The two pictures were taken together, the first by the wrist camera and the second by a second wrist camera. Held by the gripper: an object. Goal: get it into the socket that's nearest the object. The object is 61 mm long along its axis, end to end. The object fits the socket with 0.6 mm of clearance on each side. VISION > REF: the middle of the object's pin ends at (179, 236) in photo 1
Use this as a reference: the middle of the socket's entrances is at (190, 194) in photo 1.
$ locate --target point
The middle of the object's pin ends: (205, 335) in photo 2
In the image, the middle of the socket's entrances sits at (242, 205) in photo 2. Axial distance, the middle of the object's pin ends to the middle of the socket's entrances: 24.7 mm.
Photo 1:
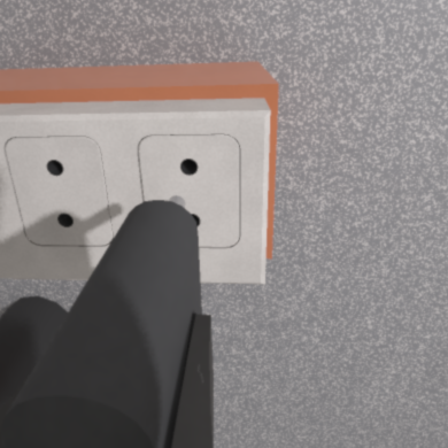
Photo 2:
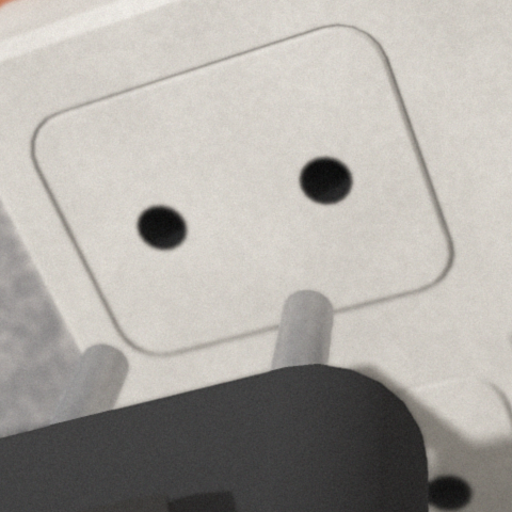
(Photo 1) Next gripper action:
It's lined up and straight, so slide it straight in.

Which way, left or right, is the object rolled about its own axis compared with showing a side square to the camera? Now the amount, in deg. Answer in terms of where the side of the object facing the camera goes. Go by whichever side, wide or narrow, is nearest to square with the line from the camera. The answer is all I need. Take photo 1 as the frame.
17.3° left
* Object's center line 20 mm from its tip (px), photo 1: (164, 286)
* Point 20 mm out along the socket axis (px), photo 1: (181, 225)
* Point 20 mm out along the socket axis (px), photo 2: (209, 307)
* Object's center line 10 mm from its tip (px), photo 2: (182, 409)
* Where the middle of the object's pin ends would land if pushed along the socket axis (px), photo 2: (246, 203)
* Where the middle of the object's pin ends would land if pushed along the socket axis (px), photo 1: (190, 196)

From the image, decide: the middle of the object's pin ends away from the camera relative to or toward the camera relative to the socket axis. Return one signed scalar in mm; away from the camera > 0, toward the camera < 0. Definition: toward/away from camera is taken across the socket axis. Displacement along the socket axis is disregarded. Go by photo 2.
0
